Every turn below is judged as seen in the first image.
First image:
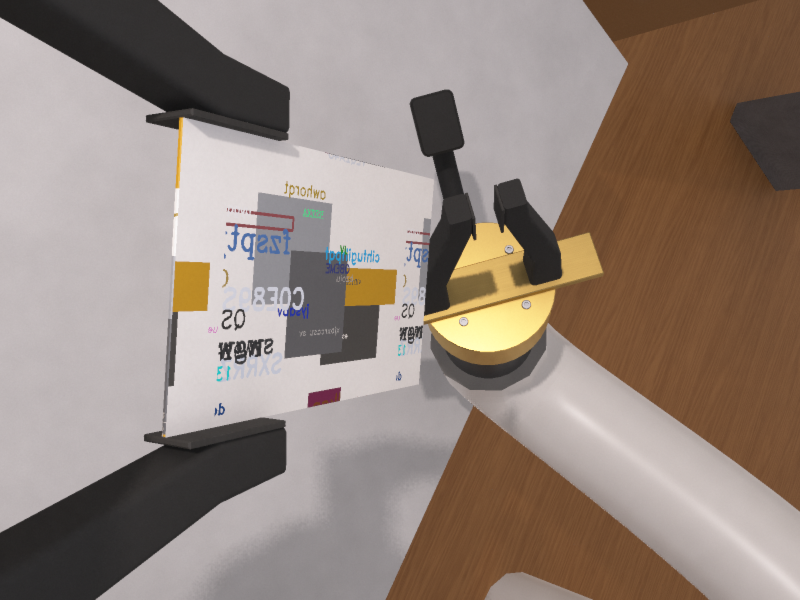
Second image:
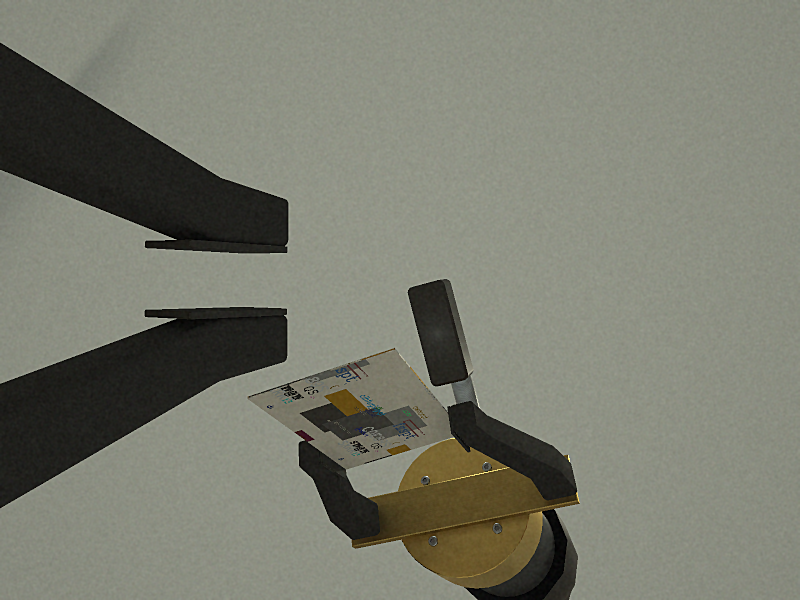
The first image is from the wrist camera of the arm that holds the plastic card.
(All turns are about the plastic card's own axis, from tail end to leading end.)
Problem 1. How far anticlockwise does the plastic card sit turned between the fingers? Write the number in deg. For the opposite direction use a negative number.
-4
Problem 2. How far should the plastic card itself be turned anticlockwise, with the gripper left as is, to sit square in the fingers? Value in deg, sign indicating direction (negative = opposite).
4
